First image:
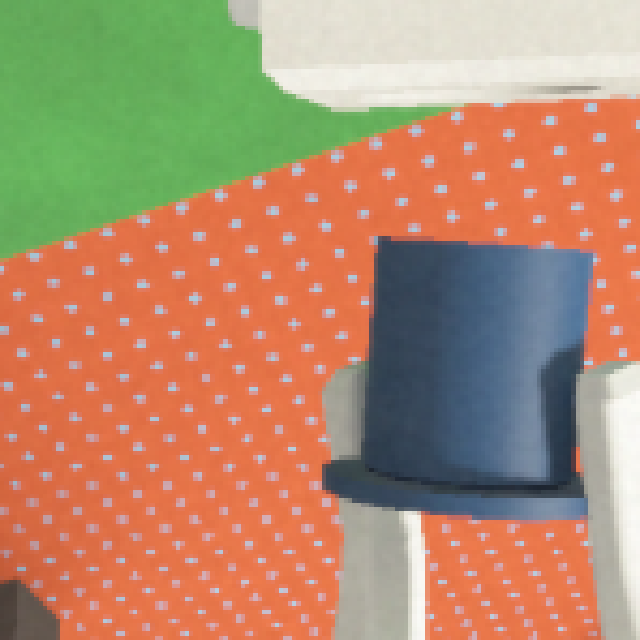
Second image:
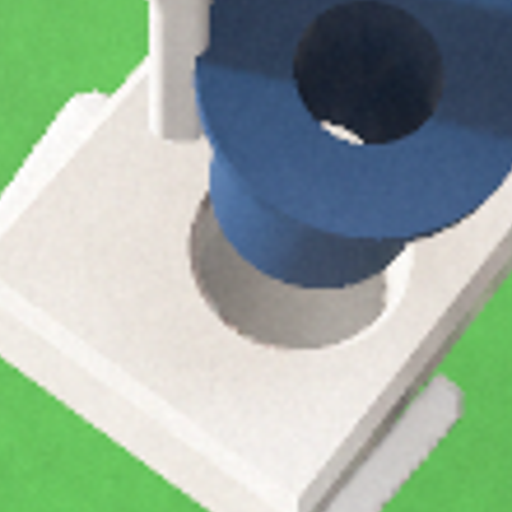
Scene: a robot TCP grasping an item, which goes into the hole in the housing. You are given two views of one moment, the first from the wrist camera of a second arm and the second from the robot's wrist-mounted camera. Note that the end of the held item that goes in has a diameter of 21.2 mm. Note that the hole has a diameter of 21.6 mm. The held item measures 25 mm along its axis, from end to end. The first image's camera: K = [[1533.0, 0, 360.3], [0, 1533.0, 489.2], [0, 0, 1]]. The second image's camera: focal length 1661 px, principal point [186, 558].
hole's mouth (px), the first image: [480, 94]
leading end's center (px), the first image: [484, 244]
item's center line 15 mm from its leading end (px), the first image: [472, 398]
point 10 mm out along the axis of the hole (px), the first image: [482, 201]
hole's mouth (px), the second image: [300, 250]
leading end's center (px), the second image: [317, 184]
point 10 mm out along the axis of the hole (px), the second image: [312, 205]
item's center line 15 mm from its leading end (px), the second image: [347, 120]
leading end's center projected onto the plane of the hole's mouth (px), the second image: [300, 249]
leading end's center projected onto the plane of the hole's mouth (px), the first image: [481, 94]
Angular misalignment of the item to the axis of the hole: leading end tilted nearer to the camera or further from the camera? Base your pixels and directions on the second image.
further
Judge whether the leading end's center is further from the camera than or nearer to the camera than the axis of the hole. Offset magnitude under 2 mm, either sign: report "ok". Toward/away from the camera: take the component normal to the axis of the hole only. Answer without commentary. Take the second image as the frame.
ok
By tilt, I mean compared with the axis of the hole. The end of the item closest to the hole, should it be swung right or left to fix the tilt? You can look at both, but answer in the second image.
It should be swung right.
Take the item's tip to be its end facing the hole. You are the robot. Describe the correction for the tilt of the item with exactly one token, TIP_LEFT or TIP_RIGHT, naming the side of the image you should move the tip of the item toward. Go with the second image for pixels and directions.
TIP_RIGHT
